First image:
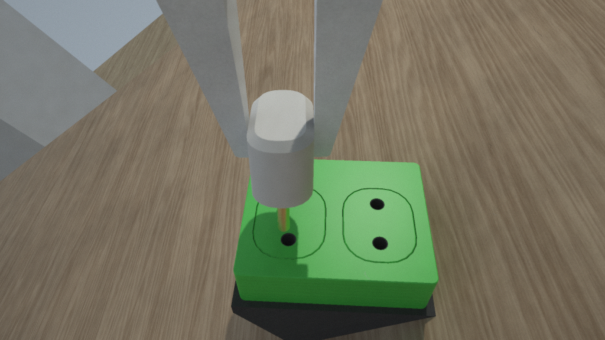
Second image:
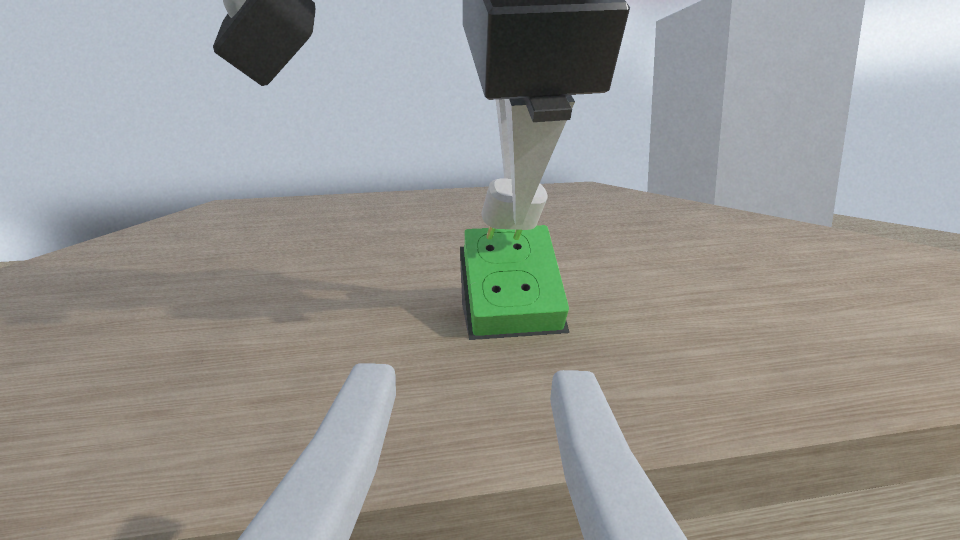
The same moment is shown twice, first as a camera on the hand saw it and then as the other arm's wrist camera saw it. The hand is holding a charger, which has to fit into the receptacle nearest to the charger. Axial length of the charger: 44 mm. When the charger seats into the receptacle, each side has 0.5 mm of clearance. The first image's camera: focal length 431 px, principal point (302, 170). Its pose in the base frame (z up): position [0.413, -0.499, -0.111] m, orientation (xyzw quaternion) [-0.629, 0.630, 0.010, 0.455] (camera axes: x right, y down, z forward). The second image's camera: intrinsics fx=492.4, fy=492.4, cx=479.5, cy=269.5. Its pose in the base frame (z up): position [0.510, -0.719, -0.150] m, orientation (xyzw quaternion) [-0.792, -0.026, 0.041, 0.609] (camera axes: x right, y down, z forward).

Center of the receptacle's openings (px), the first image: (290, 219)
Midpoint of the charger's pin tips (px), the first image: (284, 210)
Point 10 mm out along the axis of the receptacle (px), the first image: (289, 204)
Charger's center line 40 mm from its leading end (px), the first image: (281, 124)
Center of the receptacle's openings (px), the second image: (503, 247)
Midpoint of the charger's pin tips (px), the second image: (502, 238)
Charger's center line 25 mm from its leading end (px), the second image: (511, 211)
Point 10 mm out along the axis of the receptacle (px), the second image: (504, 237)
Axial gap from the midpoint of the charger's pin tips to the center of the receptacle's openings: 7.2 mm
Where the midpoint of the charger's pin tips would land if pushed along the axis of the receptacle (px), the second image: (502, 245)
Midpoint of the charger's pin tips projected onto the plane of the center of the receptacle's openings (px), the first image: (285, 221)
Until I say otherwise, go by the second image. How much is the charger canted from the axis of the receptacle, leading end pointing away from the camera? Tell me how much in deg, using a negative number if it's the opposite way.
-2
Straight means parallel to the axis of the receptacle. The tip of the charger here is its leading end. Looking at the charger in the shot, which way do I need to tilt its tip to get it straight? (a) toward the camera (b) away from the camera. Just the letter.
b
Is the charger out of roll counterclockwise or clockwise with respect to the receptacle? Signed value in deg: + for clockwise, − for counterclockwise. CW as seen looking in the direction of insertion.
-3
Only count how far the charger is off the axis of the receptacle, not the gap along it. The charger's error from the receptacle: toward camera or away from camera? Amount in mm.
Away from camera, 1.7 mm.
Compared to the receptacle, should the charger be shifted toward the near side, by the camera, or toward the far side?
Toward the near side, 1.7 mm.
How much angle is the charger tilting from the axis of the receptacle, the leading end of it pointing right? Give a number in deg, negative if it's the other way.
-10
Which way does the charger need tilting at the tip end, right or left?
Right
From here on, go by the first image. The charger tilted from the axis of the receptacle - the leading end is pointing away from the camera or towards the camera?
Towards
